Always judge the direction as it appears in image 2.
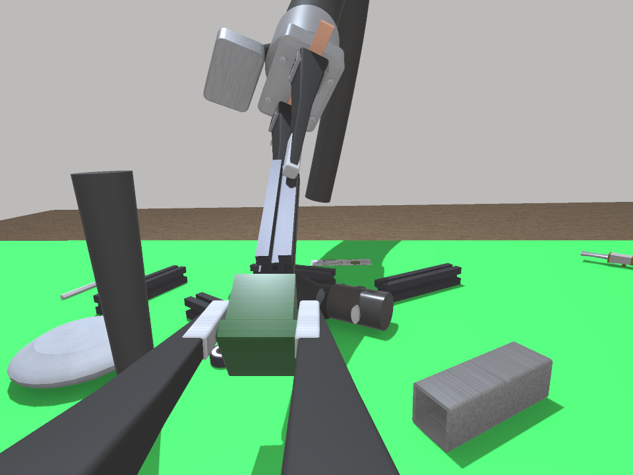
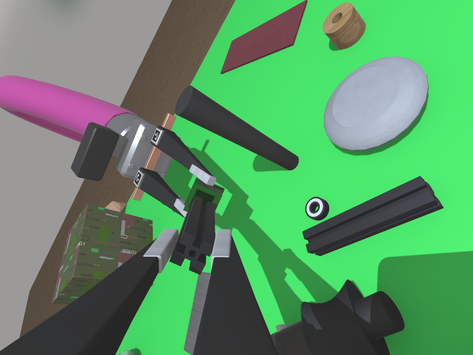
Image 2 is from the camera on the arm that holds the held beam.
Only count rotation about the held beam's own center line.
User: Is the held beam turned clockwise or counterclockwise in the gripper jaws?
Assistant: clockwise
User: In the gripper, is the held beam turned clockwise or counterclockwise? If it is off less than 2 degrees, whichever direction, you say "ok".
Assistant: clockwise
